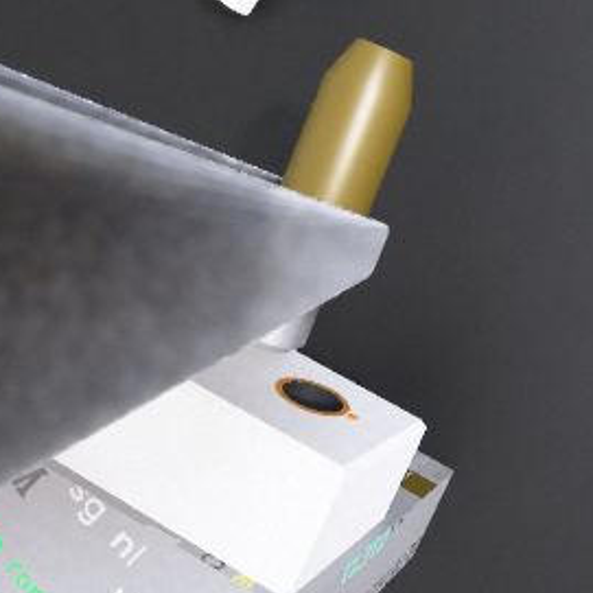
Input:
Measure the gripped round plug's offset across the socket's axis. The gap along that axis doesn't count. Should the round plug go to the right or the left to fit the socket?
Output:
It should go to the right.
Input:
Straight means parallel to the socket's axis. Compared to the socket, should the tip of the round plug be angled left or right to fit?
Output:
Left.
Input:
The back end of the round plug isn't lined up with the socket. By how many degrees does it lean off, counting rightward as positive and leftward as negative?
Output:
-3°
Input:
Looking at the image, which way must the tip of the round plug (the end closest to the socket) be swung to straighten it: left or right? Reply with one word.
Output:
left
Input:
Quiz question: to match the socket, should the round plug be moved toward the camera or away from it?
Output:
Away from it
